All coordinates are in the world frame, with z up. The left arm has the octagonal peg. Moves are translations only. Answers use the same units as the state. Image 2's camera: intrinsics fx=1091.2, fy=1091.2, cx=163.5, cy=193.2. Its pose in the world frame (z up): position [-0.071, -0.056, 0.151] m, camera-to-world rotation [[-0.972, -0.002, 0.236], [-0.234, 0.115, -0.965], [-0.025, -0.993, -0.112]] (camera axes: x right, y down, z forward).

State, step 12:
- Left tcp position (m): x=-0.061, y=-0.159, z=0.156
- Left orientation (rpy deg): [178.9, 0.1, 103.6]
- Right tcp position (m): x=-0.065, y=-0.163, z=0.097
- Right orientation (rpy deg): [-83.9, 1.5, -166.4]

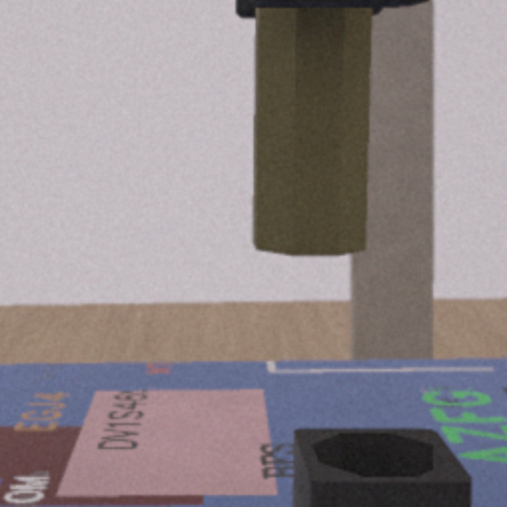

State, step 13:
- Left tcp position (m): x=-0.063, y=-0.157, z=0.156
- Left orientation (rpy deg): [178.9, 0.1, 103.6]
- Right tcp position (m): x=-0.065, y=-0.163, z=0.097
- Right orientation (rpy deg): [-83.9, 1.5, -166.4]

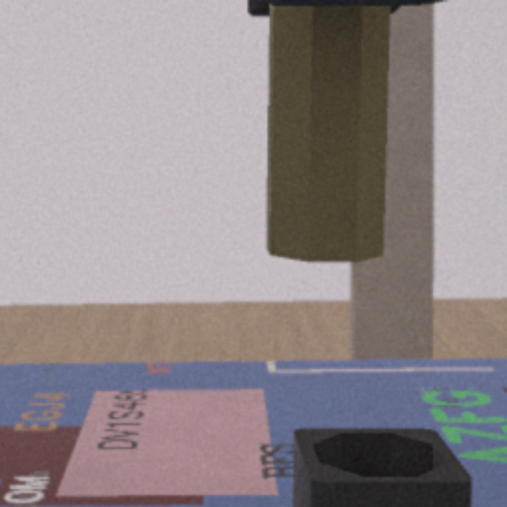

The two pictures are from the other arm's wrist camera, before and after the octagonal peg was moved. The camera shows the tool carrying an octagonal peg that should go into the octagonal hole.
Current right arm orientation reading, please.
[-83.9, 1.5, -166.4]
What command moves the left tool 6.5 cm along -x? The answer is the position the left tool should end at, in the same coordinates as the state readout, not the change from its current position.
x=-0.128, y=-0.157, z=0.156
